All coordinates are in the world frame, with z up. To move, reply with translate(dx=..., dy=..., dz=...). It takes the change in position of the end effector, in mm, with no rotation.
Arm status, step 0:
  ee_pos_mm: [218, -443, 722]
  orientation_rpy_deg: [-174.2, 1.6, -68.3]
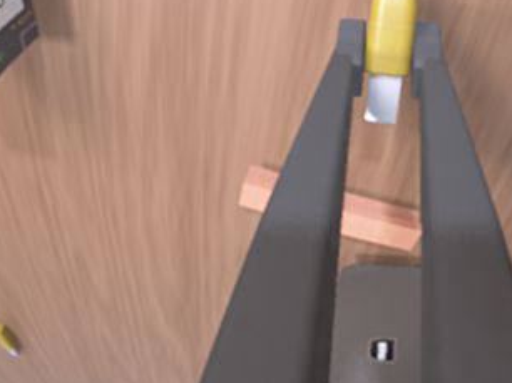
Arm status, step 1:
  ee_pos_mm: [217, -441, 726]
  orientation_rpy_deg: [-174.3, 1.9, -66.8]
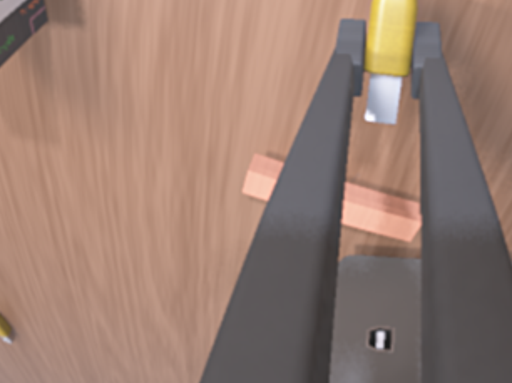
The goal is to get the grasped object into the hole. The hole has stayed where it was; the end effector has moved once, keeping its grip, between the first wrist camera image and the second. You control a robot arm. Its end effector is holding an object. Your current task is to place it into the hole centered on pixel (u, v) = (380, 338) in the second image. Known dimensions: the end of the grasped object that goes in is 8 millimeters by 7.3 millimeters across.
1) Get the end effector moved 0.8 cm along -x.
translate(dx=-8, dy=0, dz=0)

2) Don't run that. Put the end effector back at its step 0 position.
translate(dx=1, dy=-2, dz=-4)
